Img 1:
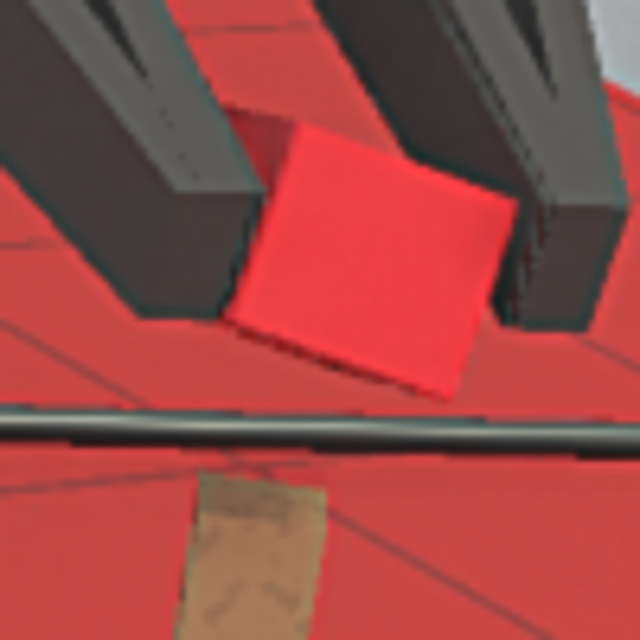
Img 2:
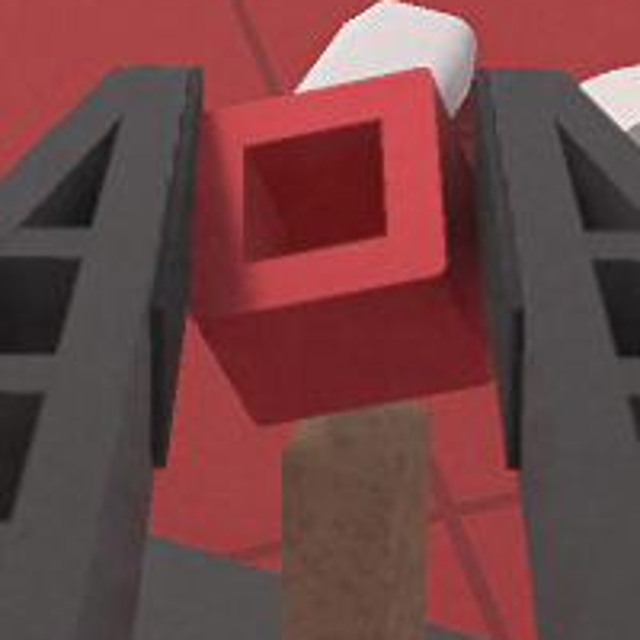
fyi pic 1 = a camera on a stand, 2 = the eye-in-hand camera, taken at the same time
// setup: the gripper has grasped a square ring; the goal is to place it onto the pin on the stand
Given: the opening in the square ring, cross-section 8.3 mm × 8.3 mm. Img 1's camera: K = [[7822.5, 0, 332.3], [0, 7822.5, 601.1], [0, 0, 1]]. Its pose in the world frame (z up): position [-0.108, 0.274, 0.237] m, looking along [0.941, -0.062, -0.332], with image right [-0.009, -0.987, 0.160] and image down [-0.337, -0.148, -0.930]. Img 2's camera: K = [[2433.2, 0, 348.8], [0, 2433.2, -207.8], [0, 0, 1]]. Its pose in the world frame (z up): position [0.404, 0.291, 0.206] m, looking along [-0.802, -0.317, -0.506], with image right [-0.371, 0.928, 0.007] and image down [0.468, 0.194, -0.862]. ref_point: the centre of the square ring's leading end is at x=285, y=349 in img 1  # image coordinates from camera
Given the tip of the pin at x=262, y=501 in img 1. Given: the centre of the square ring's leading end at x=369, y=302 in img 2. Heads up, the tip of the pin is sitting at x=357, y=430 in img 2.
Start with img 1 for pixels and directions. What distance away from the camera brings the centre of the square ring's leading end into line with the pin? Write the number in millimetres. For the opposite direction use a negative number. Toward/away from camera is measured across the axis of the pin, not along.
1

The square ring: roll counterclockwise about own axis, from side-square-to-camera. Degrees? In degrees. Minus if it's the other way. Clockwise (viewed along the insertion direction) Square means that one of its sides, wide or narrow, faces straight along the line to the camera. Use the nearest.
26

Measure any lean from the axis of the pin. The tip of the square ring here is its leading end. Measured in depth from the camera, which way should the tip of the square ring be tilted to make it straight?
Away from the camera

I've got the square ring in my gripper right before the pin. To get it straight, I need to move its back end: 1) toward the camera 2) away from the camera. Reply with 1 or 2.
1

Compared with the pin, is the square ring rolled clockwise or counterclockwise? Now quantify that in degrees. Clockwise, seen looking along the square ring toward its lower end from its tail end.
Counterclockwise, 22 deg

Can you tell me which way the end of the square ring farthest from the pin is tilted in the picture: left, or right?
Right

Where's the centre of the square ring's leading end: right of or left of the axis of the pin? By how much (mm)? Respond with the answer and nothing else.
0 mm
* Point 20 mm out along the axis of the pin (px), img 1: x=320, y=160
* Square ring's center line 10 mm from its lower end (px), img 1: x=344, y=177
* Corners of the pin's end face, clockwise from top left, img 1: x=199, y=471, x=325, y=490, x=326, y=531, x=198, y=512
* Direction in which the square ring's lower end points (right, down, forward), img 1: [-0.32, 0.95, 0.00]
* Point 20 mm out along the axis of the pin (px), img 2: x=360, y=175
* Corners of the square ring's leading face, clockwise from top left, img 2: x=252, y=226, x=479, y=180, x=497, y=386, x=253, y=432
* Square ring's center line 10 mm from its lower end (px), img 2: x=321, y=206
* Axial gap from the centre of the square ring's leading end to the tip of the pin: 9 mm
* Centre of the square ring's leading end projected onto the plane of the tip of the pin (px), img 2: x=367, y=417
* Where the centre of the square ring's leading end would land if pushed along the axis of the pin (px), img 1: x=258, y=508

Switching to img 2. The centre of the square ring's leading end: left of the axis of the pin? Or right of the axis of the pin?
Right

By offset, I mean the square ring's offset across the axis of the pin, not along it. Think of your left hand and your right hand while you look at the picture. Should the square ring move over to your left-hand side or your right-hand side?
It should move over to the left-hand side.

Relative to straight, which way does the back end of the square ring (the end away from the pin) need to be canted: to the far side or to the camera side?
Far side
